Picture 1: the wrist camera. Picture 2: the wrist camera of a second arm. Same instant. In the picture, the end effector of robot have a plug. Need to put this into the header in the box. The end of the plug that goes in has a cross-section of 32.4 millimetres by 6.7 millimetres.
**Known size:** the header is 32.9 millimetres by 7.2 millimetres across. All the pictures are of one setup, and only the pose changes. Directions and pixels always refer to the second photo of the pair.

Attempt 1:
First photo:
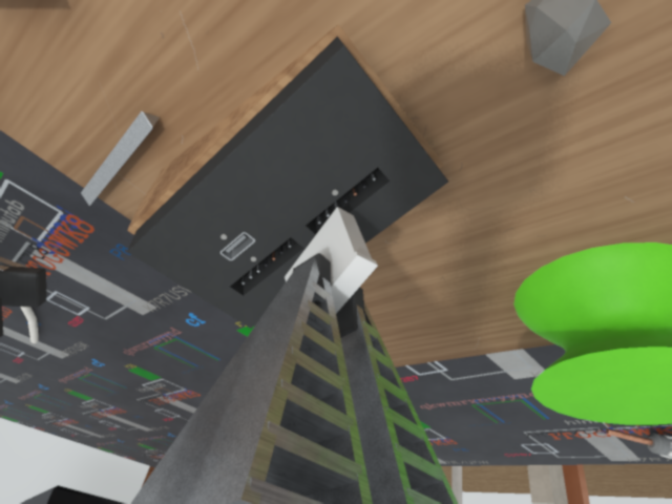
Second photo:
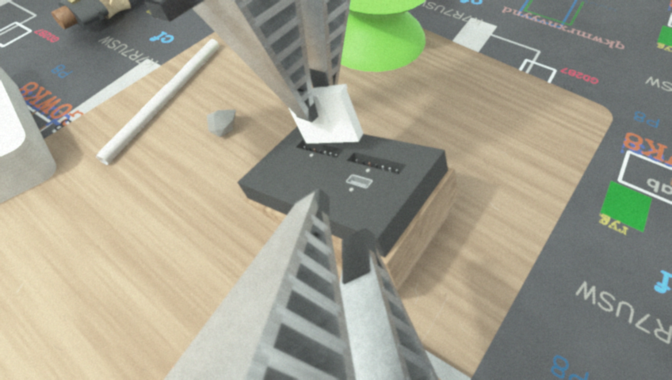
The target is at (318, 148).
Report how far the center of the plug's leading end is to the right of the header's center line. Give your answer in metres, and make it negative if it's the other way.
0.0099
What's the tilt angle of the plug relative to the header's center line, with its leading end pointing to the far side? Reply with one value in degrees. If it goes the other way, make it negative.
-2
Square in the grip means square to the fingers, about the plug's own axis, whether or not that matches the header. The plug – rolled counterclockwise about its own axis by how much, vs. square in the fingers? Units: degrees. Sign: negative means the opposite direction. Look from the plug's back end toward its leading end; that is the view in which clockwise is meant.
14
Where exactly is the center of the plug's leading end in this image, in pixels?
(334, 138)

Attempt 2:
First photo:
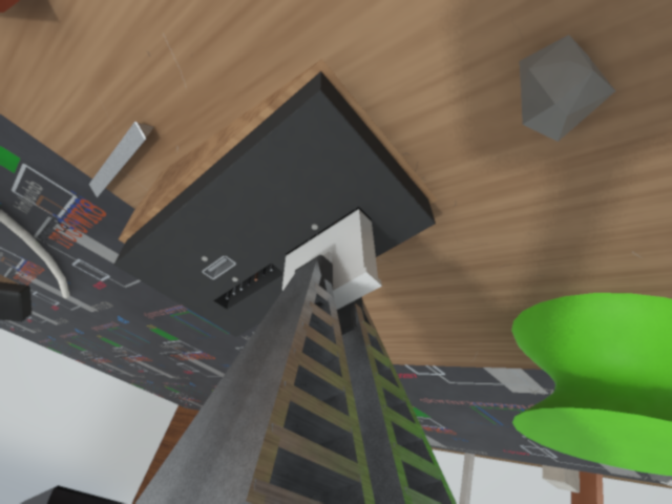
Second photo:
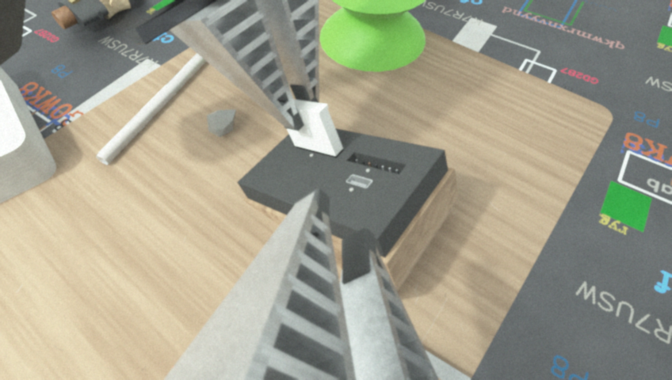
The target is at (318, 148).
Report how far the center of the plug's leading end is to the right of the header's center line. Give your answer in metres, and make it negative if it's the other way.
0.0000
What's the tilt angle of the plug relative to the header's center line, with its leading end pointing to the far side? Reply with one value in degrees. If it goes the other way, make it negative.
0
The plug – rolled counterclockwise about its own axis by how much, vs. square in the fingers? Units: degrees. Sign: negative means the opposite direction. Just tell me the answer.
0
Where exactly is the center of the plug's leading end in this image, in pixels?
(318, 147)

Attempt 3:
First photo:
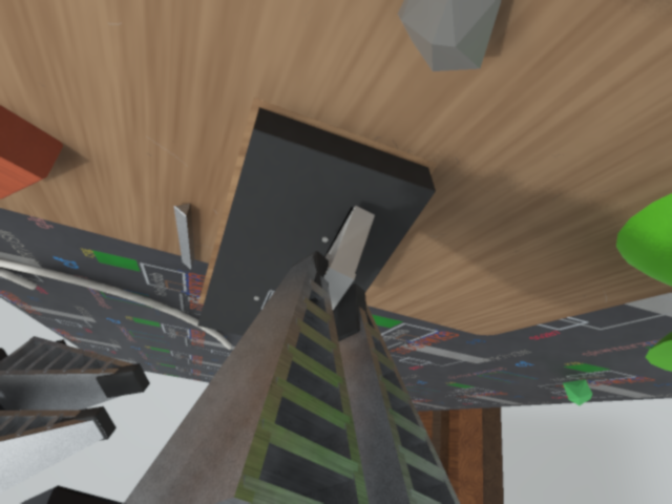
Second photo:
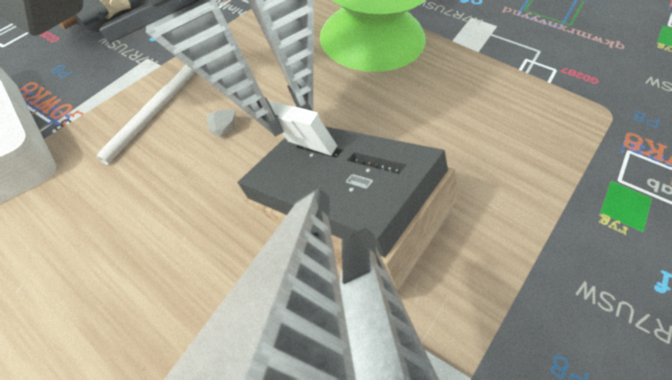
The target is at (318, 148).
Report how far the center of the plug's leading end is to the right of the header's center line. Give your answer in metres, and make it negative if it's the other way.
-0.0023
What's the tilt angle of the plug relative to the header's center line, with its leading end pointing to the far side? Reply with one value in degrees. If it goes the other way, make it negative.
14
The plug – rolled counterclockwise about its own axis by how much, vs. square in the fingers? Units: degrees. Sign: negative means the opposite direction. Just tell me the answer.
30
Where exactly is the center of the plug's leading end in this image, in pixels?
(312, 143)

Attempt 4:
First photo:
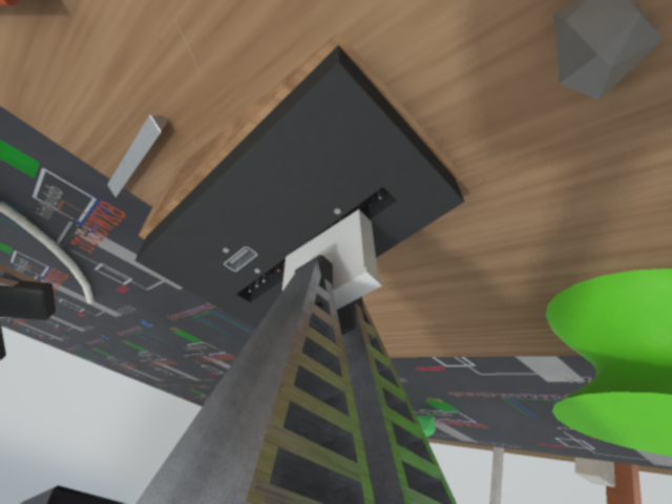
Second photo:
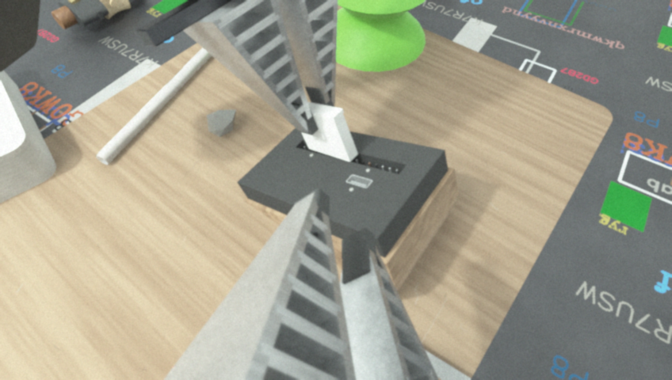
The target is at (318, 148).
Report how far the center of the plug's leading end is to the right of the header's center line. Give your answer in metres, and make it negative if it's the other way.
0.0065
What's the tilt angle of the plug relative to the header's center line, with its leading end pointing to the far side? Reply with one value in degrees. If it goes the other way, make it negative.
0
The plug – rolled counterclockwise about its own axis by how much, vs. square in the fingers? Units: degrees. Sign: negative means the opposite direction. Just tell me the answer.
0
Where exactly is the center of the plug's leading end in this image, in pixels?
(332, 151)
